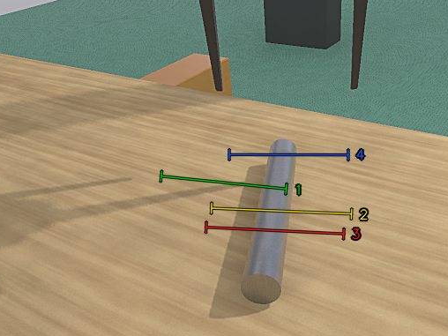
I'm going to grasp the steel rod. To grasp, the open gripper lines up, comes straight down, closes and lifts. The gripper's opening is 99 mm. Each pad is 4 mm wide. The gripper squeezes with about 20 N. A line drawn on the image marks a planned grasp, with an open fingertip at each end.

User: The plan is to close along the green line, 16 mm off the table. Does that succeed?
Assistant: No.
